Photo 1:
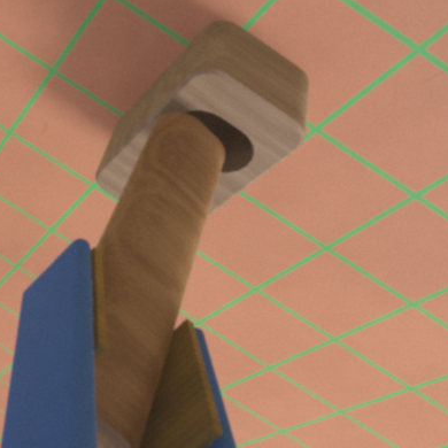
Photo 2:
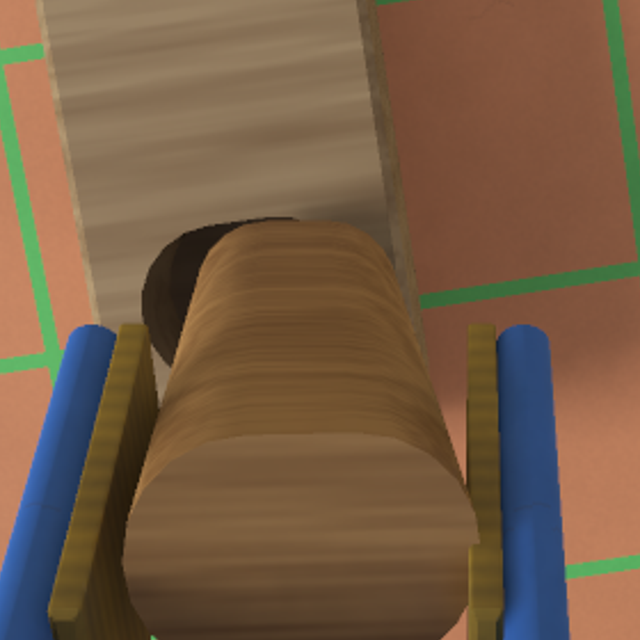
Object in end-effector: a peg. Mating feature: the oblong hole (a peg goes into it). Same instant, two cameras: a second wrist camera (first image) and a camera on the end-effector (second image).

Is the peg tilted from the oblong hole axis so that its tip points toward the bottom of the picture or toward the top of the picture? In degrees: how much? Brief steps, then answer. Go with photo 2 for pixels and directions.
Tip at (297, 291)
50 mm back along its center line: (299, 402)
If it were straight, that would be at (242, 375)
The difference has a component of 28.5 px toward the bottom of the picture
At about 11.8 px/mm, that's 28.5 / 11.8 = 2.4 mm
Its back end leans asin(2.4 / 50) = 3° that way, so its tip points toward the top of the picture
Final answer: 3° up

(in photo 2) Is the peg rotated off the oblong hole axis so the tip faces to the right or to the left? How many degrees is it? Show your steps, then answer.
Tip at (297, 291)
50 mm back along its center line: (299, 402)
If it were straight, that would be at (242, 375)
The difference has a component of 56.7 px to the right
At about 12.02 px/mm, that's 56.7 / 12.02 = 4.7 mm
Its back end leans asin(4.7 / 50) = 5° that way, so its tip points to the left
Final answer: 5° left

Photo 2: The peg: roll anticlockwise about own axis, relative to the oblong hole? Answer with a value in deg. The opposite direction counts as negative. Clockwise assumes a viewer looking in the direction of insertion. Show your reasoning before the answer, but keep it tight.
Across its tip, its midline runs from (198, 292) to (395, 289)
Matched to the oblong hole, that would run from (200, 306) to (394, 276)
So it's rolled about 8° clockwise
Final answer: -8

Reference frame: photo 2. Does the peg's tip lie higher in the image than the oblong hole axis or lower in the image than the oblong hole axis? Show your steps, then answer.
Tip at (297, 291), oblong hole at (251, 303)
Gap along the axis ≈ 4.4 mm
Pushed straight in, it lands at (301, 285)
Its miss has a component of 17.4 px toward the top of the picture
Scale that way ≈ 8.69 px/mm
Offset = 17.4 / 8.69 = 2.0 mm
Final answer: Higher

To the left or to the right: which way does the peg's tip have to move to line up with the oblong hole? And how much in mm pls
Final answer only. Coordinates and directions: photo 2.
5.7 mm left
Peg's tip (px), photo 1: (188, 143)
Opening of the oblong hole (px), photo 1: (210, 142)
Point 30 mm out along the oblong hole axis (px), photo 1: (191, 220)
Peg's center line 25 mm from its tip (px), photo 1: (166, 200)
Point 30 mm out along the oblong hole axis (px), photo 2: (214, 348)
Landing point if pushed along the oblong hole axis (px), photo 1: (191, 133)
